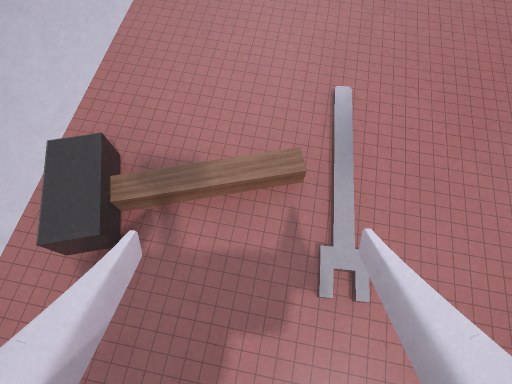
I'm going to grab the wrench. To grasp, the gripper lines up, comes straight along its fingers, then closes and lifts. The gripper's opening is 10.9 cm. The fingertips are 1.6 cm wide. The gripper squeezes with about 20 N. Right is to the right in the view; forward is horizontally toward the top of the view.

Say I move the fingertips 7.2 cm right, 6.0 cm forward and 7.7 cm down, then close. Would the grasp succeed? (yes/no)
yes

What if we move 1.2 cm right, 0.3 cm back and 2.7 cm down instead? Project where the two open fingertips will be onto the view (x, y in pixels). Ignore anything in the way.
[176, 259] and [366, 257]

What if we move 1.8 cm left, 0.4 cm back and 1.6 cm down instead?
[115, 257] and [318, 255]
